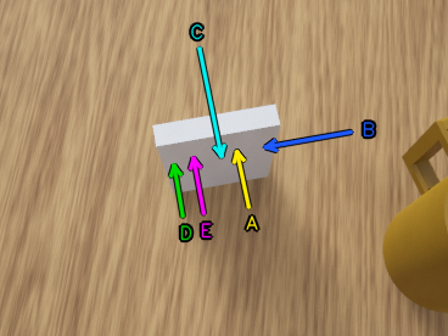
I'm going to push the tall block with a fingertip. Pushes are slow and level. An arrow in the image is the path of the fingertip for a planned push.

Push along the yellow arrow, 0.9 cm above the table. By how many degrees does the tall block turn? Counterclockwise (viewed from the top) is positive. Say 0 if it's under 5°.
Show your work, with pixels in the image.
The push goes from (248, 207) to (236, 151).
In the image, it goes mostly up.
The center of mass is at (218, 154). Projected to the push's height, it's at (219, 171).
The push's line passes right of the center of mass.
Pushing up, right of the center of mass, turns it counterclockwise.
Answer: 27
